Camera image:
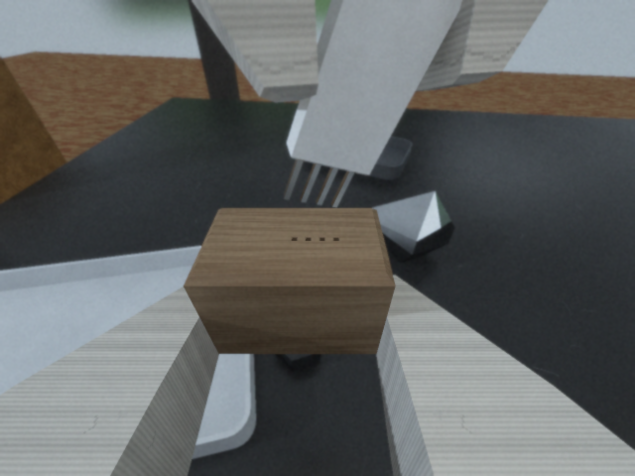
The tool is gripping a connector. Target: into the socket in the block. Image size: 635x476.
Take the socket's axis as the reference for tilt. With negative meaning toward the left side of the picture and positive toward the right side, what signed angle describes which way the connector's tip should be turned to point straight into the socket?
+21°

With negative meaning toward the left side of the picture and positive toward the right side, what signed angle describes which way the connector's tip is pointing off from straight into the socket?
-21°

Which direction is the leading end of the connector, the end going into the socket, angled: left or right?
left

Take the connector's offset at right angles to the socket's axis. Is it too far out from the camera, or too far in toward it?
Too far in toward the camera, 3.7 mm.

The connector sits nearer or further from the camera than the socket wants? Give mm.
Nearer, 3.7 mm.

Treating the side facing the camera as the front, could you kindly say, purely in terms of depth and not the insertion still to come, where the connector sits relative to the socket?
In front of it

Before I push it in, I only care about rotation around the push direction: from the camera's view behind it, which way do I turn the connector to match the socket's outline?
Clockwise

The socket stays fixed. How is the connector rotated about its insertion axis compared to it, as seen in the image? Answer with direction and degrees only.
counterclockwise 15 degrees
